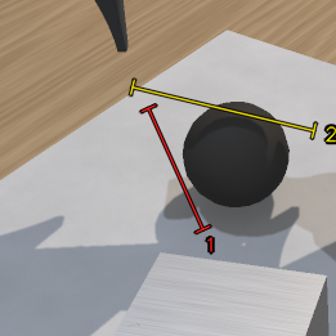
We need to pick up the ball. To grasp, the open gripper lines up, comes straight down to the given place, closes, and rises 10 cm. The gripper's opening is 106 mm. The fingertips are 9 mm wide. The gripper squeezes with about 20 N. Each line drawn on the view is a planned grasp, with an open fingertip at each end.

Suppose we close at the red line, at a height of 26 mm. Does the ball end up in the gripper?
No
